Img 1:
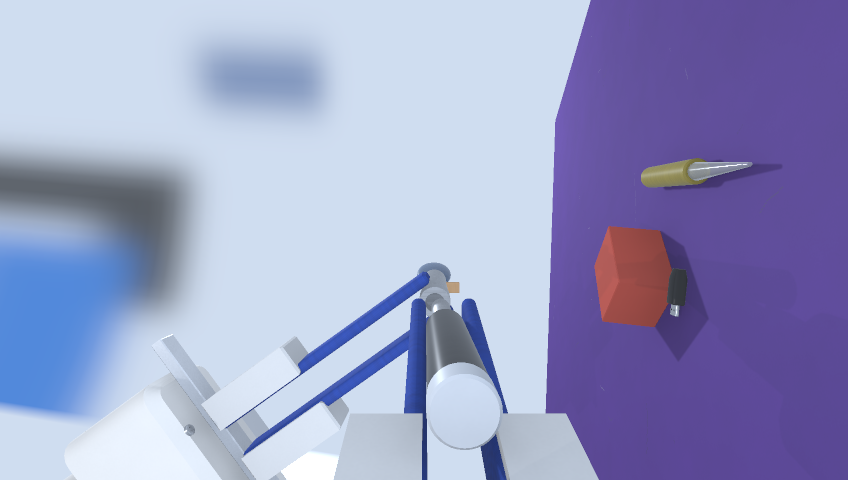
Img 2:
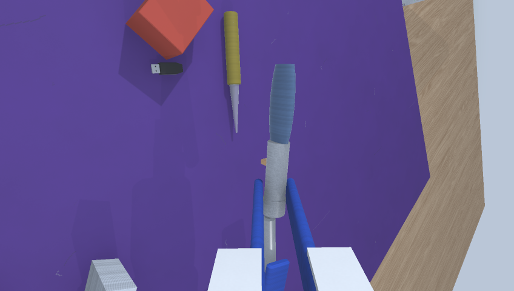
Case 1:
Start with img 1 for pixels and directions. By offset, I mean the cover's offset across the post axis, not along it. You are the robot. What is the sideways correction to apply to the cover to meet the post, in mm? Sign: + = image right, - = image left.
+2.4 mm
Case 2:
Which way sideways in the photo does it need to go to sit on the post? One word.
right
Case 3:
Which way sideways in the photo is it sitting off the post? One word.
left
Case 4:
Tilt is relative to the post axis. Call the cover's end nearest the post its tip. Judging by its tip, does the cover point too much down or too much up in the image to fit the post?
down
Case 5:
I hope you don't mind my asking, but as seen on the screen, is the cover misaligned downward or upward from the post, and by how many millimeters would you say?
Upward, 1.7 mm
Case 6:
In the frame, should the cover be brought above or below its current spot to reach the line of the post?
Below
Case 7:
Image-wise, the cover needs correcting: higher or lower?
Lower
